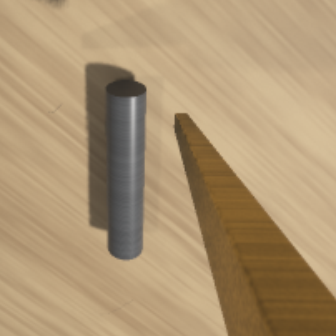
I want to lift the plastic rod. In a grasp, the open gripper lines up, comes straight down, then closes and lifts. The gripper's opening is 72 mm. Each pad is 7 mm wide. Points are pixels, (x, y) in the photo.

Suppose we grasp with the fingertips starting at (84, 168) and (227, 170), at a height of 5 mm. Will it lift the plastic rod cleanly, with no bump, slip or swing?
Yes.
